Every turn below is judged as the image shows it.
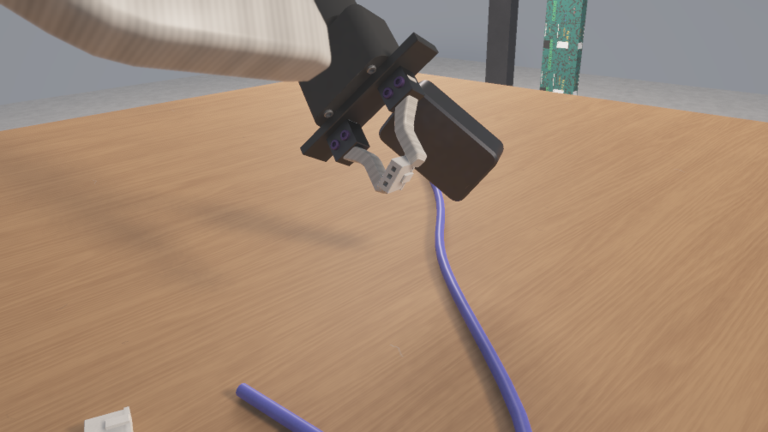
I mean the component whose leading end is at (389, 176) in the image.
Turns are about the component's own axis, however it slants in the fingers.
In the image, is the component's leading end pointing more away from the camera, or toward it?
Toward

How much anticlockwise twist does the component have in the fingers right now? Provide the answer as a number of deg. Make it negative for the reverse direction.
18
